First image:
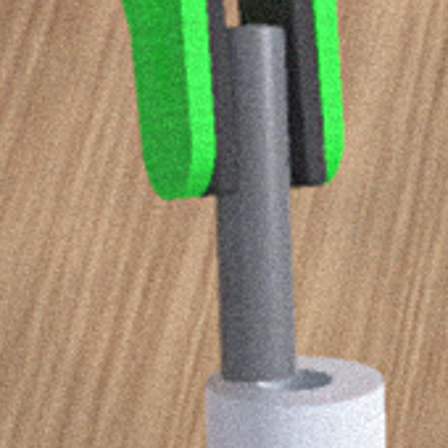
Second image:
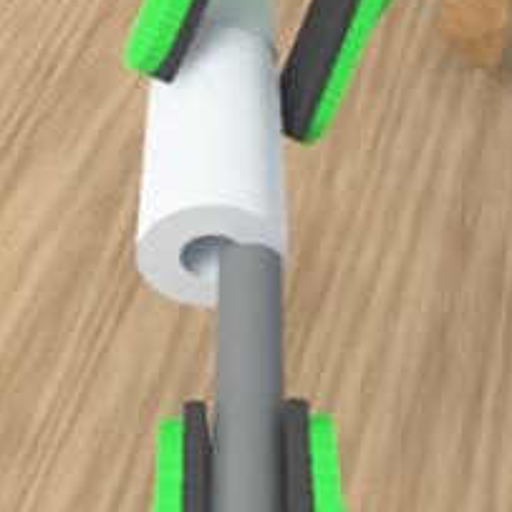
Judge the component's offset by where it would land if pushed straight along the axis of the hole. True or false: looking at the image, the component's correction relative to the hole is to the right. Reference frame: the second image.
False
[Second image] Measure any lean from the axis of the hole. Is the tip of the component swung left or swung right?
It's swung right.
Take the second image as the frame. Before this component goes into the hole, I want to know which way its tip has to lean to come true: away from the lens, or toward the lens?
Away from the lens
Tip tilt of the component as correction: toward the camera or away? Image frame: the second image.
As correction, the tip should be tilted 5.4° away from the camera.
